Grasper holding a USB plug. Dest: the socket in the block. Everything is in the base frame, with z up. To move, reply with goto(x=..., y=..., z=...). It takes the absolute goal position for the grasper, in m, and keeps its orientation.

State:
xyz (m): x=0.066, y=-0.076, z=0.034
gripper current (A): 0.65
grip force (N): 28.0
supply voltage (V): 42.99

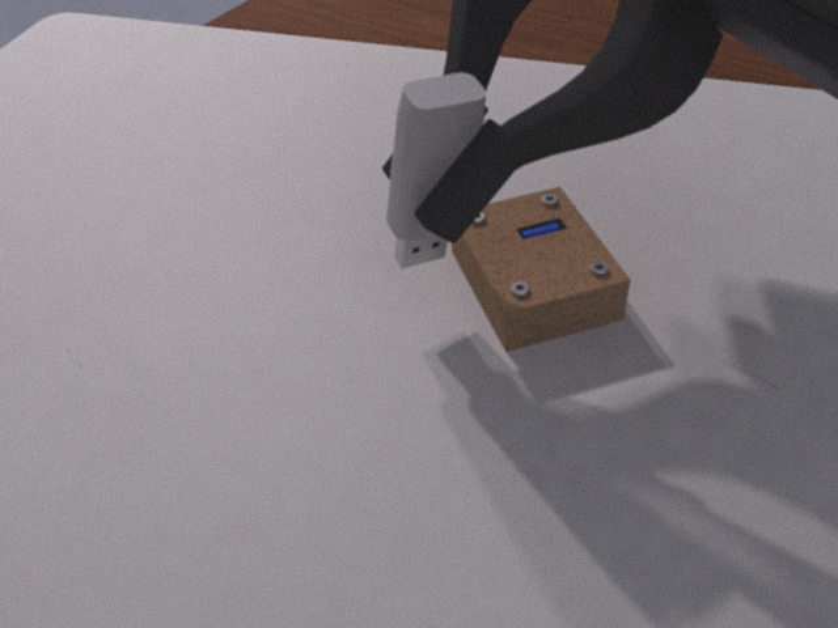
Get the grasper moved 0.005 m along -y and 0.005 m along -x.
goto(x=0.061, y=-0.081, z=0.034)
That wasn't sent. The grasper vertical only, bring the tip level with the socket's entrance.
goto(x=0.066, y=-0.076, z=0.033)
